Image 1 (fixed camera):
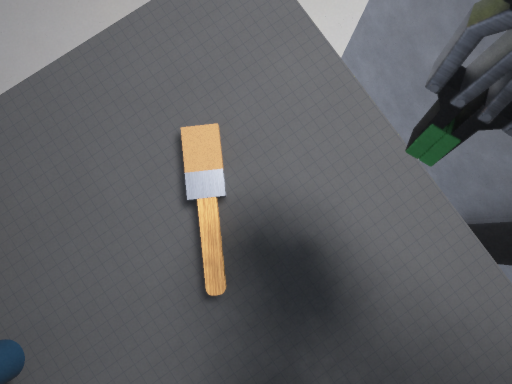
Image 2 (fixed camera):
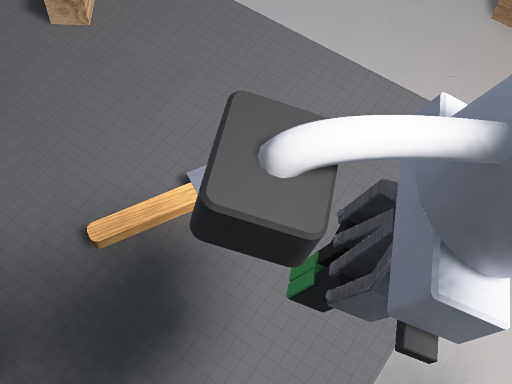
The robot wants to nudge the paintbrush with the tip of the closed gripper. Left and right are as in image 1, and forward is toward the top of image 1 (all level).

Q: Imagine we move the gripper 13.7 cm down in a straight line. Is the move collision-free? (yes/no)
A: no
